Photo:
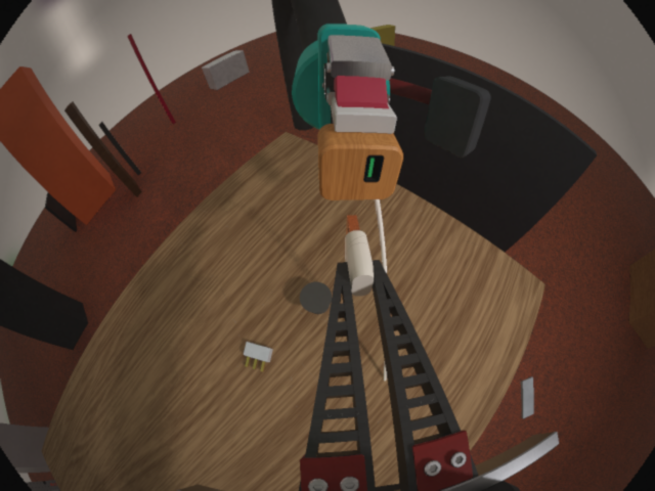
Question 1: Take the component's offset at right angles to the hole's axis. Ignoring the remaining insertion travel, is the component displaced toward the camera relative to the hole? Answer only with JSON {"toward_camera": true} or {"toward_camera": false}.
{"toward_camera": false}
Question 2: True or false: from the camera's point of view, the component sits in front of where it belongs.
False
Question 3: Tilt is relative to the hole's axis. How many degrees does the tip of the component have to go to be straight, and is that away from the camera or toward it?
8.3°, toward the camera
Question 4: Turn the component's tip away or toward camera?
toward
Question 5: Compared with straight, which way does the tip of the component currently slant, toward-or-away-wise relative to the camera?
Away from the camera
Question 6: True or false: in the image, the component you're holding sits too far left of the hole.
True
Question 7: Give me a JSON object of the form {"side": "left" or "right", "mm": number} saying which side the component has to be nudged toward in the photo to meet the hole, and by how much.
{"side": "right", "mm": 14.4}
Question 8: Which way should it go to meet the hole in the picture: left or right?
Right
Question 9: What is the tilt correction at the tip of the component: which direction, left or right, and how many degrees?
Right, 2.6°
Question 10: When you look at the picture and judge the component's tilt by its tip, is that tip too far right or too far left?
The tip is too far left.
